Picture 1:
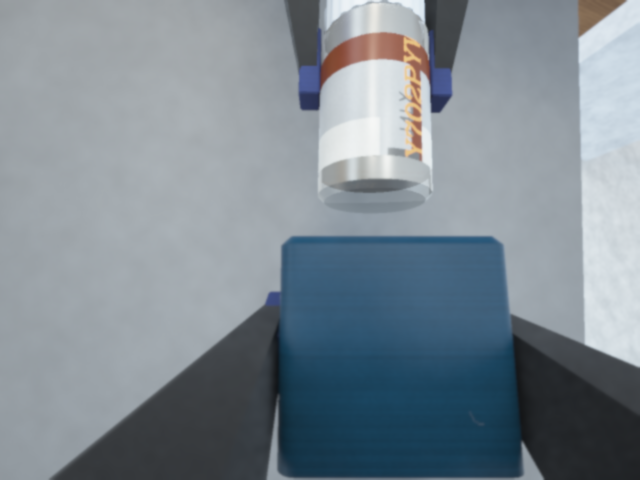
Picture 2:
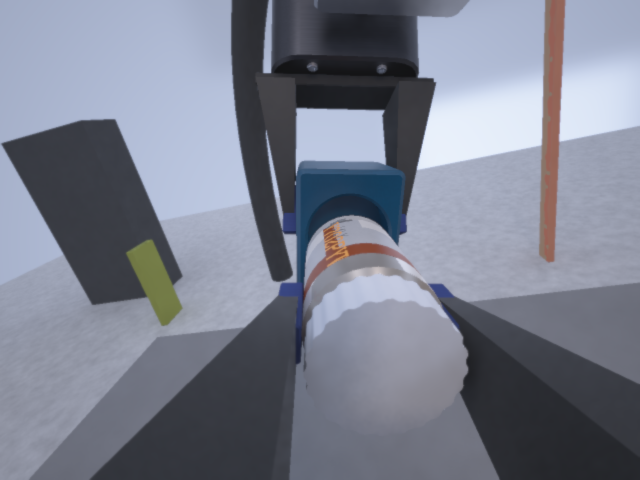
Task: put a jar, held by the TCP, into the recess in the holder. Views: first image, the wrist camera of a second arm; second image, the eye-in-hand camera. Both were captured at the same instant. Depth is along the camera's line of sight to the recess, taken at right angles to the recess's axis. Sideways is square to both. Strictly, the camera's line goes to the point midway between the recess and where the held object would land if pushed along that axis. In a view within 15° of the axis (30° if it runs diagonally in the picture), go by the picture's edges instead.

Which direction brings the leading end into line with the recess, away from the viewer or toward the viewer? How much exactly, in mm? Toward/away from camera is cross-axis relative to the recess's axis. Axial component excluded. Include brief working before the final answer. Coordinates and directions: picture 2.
Picture 2: leading end at [349, 256], recess at [348, 236]
Picture 1: leading end at [373, 202], recess at [371, 251]
Let g be the gap along the axis, d the offset away from picture 2's camera, and s the offset to the right in picture 2
s ≈ -2.8 mm
In picture 2 it looks 7.9 mm out along the axis: 0.33 g + 0.94 d + 0.03 s = 7.9
In picture 1 it looks 15.8 mm out along the axis: 0.99 g - 0.1 d + 0.06 s = 15.8
Solving: g = 16.4 mm, d = 2.7 mm
=> 2.7 mm toward
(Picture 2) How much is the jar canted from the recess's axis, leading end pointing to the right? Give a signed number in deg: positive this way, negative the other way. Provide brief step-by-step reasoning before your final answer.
Leading end at [349, 256]
50 mm back along its center line: [370, 322]
If it were straight, that would be at [373, 325]
The difference has a component of 2.4 px to the left
At about 3.74 px/mm, that's 2.4 / 3.74 = 0.6 mm
Its back end leans asin(0.6 / 50) = 1° that way, so its leading end points to the right
=> 1
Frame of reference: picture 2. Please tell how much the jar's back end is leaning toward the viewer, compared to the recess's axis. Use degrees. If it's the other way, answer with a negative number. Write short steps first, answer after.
If it were straight, the jar would be seen about 23° from end-on
It's seen about 22° from end-on
Its back end leans 23 - 22 = 1° toward the viewer, so its leading end points away from the viewer
=> 1
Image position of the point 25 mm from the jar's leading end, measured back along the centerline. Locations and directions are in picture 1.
[373, 130]
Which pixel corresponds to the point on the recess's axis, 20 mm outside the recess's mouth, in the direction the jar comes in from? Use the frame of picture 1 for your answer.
[370, 188]
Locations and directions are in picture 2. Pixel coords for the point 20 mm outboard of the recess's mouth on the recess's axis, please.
[355, 251]
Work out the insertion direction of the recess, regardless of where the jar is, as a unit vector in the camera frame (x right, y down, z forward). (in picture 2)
[-0.04, -0.32, 0.95]
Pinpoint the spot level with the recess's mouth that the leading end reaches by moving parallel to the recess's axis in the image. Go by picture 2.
[345, 244]
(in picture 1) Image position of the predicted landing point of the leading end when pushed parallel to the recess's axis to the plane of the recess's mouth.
[374, 252]
